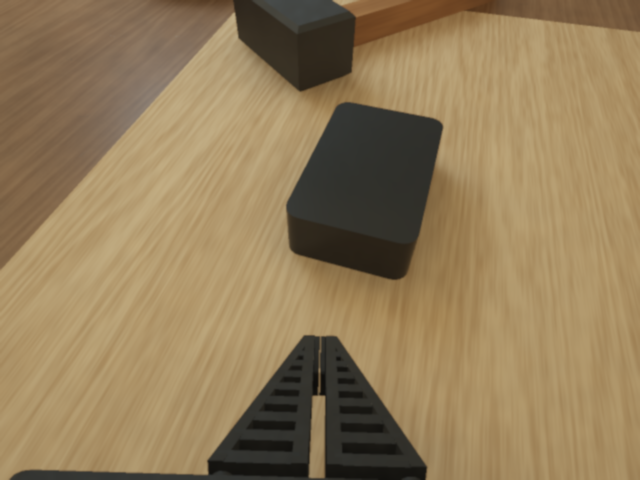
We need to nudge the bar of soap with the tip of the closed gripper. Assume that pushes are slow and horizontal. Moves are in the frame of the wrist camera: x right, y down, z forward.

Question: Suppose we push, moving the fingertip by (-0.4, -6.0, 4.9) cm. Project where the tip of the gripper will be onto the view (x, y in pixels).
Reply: (311, 190)

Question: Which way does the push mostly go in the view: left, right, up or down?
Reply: up

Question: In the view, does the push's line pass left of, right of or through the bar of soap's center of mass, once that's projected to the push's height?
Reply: Left of it

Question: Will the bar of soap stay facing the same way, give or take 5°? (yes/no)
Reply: no

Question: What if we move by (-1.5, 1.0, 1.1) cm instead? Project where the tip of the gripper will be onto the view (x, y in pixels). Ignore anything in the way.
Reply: (281, 364)

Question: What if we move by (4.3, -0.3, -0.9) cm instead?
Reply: (451, 343)

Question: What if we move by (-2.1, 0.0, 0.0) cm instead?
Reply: (260, 346)

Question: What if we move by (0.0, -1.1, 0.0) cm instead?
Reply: (320, 316)
